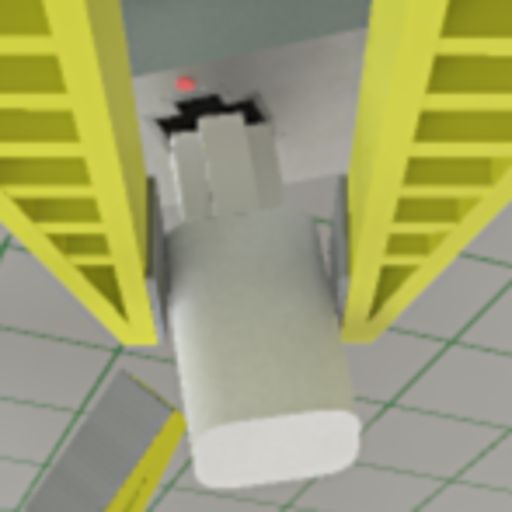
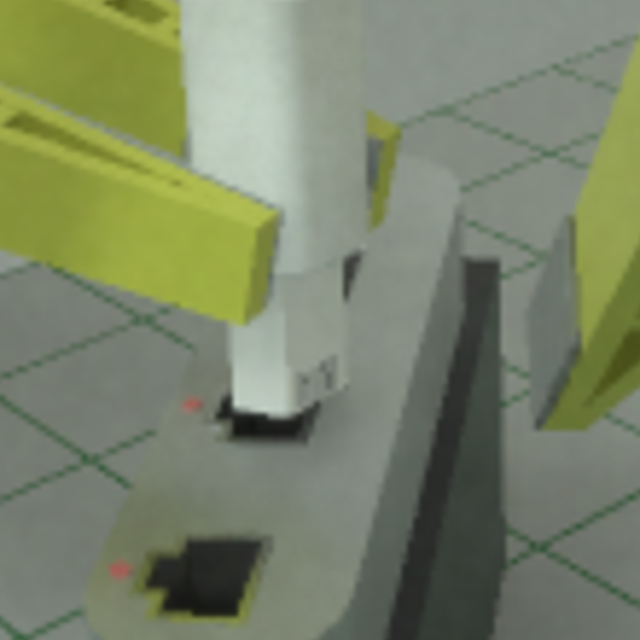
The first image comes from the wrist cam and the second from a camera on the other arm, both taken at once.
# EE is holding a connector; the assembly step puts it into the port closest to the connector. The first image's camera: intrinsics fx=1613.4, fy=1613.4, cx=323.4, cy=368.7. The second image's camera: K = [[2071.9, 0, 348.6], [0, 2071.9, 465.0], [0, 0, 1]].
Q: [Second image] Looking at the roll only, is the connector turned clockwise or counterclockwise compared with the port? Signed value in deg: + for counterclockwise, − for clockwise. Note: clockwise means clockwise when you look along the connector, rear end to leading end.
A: -21

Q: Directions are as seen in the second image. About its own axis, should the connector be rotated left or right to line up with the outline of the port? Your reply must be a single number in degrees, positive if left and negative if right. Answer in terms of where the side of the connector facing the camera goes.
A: -21

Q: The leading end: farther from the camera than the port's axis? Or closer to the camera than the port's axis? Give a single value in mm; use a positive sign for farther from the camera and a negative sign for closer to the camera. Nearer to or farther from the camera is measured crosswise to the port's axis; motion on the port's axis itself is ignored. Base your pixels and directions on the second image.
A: -0.3

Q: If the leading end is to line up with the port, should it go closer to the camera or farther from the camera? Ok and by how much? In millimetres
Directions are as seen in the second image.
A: 0.3 mm farther

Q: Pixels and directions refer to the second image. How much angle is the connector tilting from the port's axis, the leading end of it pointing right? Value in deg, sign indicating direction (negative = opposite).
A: -2

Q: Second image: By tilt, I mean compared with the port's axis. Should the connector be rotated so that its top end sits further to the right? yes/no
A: no

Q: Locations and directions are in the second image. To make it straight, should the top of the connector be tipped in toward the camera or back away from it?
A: It should be tipped 11 degrees in toward the camera.

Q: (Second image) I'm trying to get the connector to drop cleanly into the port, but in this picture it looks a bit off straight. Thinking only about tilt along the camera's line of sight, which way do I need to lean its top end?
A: Toward the camera

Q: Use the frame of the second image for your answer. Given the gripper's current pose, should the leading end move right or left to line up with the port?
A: left

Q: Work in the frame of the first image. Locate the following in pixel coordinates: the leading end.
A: (221, 146)

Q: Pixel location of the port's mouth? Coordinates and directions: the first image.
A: (214, 126)

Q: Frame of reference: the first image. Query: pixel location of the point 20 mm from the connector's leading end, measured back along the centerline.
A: (246, 282)

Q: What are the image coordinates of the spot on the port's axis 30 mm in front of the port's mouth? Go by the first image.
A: (203, 353)

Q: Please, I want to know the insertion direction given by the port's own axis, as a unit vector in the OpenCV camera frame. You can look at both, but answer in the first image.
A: [0.01, -0.88, 0.47]

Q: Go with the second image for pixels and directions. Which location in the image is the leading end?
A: (291, 397)

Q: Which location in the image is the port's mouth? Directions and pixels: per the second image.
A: (274, 409)

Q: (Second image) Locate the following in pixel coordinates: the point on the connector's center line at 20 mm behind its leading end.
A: (282, 207)

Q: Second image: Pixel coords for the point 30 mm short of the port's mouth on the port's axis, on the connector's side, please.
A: (250, 138)

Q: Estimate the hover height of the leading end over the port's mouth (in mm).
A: 1.4

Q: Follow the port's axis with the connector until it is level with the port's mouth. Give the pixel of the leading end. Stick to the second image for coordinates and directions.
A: (292, 409)

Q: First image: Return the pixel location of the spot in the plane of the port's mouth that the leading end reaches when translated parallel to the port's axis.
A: (221, 136)
